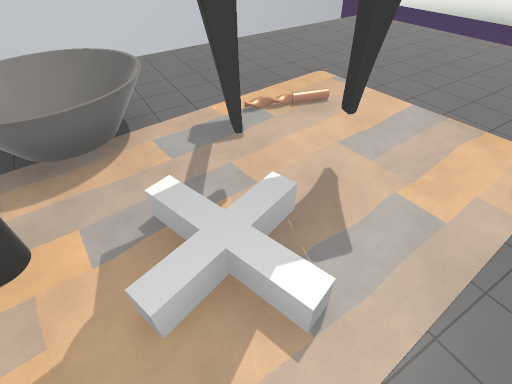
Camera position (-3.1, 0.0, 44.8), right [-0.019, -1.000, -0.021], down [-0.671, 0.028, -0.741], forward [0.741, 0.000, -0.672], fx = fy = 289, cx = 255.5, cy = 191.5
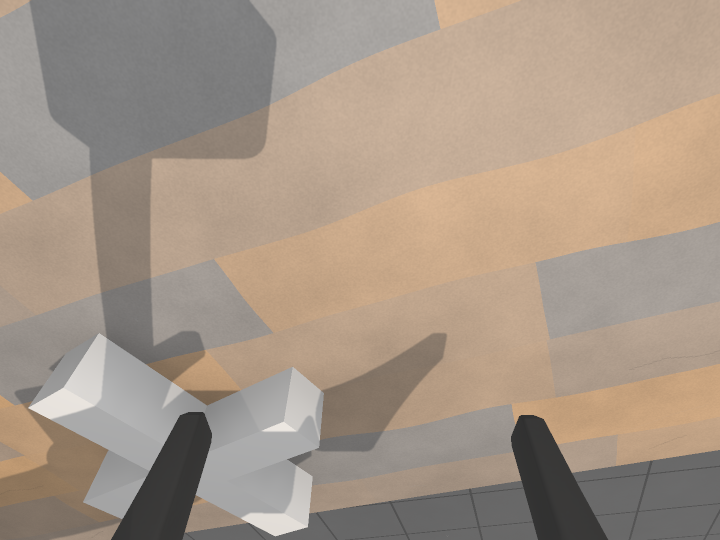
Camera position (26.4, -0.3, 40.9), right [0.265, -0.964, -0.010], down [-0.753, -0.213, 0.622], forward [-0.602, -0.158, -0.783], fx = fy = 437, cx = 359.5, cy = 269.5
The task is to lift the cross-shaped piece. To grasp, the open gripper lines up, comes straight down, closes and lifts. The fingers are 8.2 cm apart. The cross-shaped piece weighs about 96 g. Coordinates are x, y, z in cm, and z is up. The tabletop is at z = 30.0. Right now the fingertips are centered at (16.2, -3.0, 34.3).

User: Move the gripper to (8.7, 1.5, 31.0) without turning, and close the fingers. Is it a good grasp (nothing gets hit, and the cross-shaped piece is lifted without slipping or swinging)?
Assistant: Yes.

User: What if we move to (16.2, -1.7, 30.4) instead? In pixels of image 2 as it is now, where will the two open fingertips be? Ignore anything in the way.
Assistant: (200, 312) and (446, 314)
